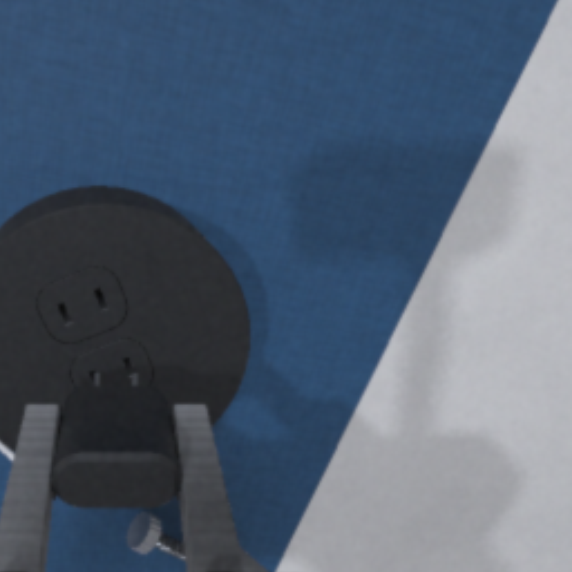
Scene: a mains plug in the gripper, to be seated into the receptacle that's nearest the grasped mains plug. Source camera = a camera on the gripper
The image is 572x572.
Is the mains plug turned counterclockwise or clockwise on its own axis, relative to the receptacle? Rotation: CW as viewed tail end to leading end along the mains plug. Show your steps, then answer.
Across its leading end, its midline runs from (95, 380) to (136, 380)
Matched to the receptacle, that would run from (97, 386) to (135, 373)
So it's rolled about 21° clockwise
Final answer: clockwise
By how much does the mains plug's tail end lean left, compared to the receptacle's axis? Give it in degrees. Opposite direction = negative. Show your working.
Leading end at (116, 380)
50 mm back along its center line: (116, 466)
If it were straight, that would be at (132, 471)
The difference has a component of 15.6 px left
At about 3.79 px/mm, that's 15.6 / 3.79 = 4.1 mm
Its tail end leans asin(4.1 / 50) = 5° that way, so its leading end points right
Final answer: 5
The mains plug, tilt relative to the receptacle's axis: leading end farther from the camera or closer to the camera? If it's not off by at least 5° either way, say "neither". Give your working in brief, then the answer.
Leading end at (116, 380)
50 mm back along its center line: (116, 466)
If it were straight, that would be at (132, 471)
The difference has a component of 7.1 px closer to the camera
At about 2.97 px/mm, that's 7.1 / 2.97 = 2.4 mm
Its tail end leans asin(2.4 / 50) = 3° that way, so its leading end points farther from the camera
Final answer: neither
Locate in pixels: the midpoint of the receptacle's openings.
(112, 373)
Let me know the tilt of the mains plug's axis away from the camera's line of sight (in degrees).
27
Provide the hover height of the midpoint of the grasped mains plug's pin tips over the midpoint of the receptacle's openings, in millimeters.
2.6
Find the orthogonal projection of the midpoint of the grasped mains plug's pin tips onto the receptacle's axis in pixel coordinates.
(112, 377)
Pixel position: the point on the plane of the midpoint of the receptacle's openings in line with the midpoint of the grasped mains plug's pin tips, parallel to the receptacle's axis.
(115, 376)
